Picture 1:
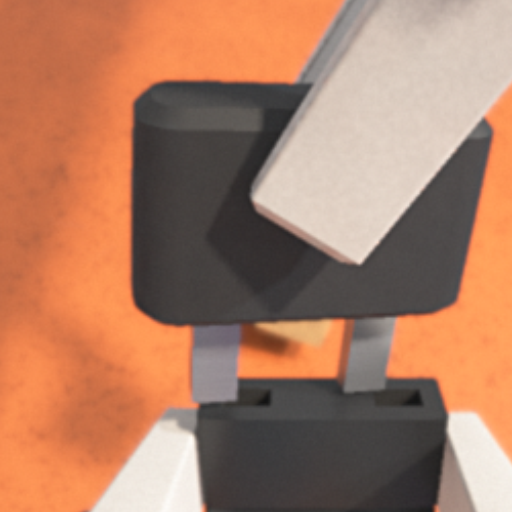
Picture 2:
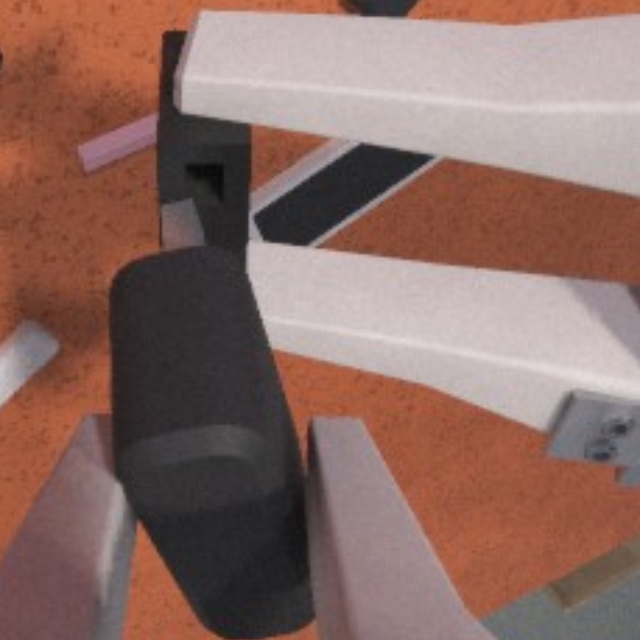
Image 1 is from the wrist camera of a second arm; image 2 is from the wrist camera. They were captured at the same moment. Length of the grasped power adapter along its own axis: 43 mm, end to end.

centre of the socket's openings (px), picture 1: (322, 397)
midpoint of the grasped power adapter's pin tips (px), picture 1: (287, 390)
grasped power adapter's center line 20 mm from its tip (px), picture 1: (300, 268)
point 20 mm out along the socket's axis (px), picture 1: (326, 271)
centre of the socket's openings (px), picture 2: (203, 244)
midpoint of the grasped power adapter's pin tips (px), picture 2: (203, 276)
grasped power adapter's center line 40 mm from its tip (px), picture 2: (230, 535)
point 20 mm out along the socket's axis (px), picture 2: (204, 370)
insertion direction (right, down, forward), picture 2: [-0.05, -0.76, 0.64]
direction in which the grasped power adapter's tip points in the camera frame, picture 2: [-0.13, -0.71, 0.70]
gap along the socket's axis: 1.1 mm
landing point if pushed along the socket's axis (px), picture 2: (203, 270)
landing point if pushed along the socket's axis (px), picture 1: (287, 397)

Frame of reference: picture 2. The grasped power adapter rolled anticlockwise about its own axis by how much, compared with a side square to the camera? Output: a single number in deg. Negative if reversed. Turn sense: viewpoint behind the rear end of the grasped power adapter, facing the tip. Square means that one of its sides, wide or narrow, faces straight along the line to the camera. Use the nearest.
10

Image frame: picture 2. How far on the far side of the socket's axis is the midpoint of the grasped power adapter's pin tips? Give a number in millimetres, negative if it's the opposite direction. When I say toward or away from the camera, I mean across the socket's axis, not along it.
5.1

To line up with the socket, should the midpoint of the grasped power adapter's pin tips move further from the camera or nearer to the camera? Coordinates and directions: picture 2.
nearer

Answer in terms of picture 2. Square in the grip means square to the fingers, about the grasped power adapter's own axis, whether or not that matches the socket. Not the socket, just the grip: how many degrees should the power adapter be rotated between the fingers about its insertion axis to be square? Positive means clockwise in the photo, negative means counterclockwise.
14°

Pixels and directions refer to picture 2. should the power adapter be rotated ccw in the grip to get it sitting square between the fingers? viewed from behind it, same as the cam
no

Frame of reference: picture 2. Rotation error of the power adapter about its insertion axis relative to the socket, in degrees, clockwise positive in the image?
-13

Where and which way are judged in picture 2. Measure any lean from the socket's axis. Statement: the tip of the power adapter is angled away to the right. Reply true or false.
false

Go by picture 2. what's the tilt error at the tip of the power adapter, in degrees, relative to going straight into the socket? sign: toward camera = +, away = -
-5°

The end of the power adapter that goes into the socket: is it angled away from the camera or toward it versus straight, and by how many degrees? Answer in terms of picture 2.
Away from the camera, 5°
